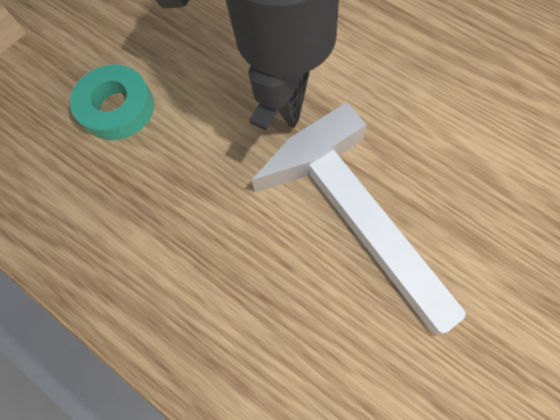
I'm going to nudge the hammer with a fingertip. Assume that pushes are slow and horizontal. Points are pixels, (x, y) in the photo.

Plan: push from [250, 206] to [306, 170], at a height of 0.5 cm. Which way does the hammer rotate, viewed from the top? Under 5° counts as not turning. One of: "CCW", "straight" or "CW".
CW
